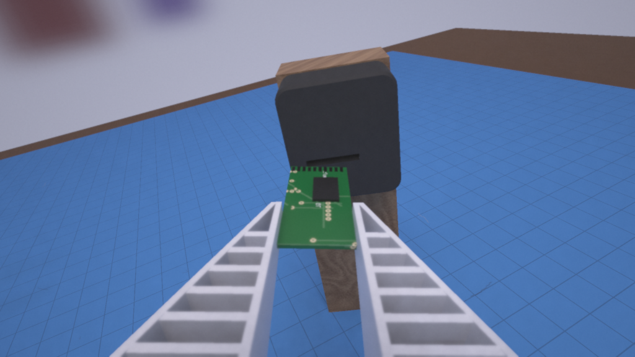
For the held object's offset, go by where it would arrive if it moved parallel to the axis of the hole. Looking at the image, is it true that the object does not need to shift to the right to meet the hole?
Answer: No

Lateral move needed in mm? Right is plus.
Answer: 5.7 mm

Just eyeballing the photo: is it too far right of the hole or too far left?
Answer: It's too far left.

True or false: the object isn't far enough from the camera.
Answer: True

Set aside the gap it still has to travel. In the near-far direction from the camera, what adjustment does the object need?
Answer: Move it farther from the camera.

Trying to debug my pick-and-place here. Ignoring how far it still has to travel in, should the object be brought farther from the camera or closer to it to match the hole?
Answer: Farther

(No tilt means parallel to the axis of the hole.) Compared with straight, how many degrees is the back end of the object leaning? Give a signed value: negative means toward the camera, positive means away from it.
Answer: -2°

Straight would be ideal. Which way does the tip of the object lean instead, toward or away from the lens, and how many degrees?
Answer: Away from the lens, 2°

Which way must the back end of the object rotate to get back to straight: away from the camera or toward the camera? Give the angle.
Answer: Away from the camera, 2°

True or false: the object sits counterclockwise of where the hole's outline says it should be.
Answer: False.

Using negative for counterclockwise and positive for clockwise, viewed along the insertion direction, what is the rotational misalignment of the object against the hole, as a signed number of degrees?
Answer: +10°
